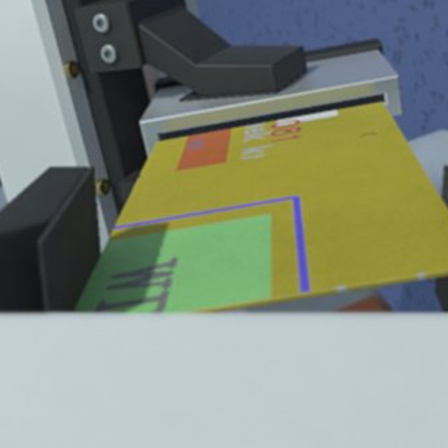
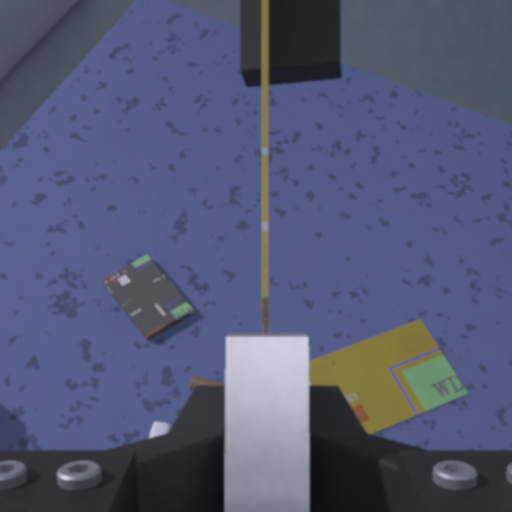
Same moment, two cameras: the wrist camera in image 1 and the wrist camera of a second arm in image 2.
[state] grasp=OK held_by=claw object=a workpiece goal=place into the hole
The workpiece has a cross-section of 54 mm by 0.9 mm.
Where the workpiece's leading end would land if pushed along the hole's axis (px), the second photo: [265, 364]
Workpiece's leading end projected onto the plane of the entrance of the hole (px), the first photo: [268, 118]
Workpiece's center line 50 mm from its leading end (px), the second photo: [265, 49]
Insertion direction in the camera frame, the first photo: [0.01, -0.31, 0.95]
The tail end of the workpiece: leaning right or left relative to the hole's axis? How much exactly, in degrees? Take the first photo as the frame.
0°
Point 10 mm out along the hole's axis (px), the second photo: [267, 305]
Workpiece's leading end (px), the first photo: [268, 123]
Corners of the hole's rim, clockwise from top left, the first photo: [158, 134], [384, 93], [385, 103], [160, 143]
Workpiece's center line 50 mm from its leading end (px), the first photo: [268, 200]
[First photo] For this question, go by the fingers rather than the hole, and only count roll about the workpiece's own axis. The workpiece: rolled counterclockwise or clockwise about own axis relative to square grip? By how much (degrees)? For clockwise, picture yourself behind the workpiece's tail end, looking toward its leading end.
Counterclockwise, 10°
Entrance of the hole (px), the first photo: [271, 118]
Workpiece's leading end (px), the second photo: [265, 332]
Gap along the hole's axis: 5.2 mm
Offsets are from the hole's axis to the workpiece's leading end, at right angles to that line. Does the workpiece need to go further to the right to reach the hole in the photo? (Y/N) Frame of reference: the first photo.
Y
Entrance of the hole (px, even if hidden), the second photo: [267, 364]
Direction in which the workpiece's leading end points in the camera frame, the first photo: [0.01, -0.31, 0.95]
